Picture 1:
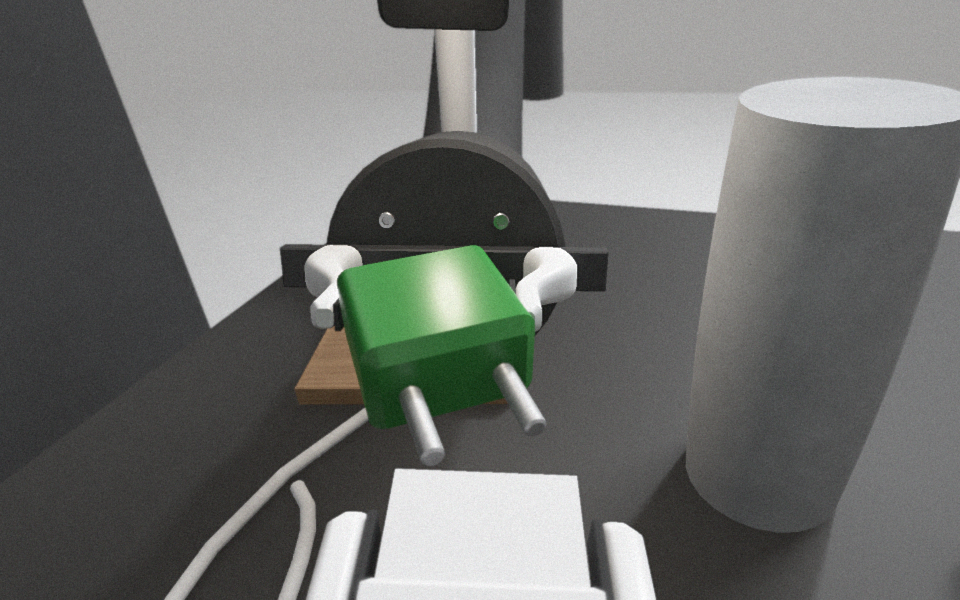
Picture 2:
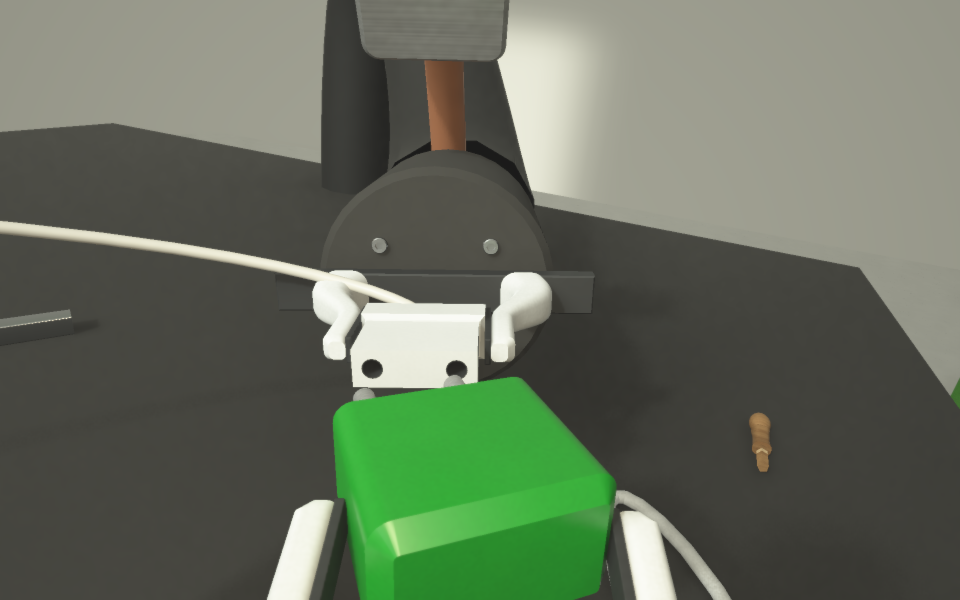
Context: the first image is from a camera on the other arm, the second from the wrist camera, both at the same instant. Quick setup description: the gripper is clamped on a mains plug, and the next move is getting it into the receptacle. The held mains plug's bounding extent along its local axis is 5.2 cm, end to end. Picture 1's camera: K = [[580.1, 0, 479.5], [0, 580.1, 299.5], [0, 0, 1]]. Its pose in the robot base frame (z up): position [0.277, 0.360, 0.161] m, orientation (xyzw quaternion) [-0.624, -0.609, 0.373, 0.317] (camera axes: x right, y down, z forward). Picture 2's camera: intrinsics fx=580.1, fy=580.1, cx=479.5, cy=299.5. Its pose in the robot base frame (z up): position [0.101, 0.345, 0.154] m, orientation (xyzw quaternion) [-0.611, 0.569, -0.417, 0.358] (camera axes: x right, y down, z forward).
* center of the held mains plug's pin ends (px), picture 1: [486, 443]
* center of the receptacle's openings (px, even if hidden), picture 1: [485, 490]
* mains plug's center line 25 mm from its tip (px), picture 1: [444, 356]
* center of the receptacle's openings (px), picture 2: [414, 369]
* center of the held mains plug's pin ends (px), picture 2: [409, 389]
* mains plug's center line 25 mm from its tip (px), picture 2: [445, 458]
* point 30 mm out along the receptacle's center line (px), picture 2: [393, 445]
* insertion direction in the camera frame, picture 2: [0.02, -0.33, 0.94]
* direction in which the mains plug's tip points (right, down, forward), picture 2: [-0.35, -0.34, 0.87]
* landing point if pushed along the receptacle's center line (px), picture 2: [414, 369]
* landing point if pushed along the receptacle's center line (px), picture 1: [484, 490]
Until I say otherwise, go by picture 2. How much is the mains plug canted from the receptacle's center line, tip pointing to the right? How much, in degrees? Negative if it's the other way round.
-21.2
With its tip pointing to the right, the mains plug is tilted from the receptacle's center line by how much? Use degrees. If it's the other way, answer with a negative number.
-21.2
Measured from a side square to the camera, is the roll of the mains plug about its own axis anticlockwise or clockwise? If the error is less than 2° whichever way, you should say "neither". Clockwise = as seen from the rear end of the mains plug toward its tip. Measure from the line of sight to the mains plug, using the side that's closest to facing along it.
clockwise
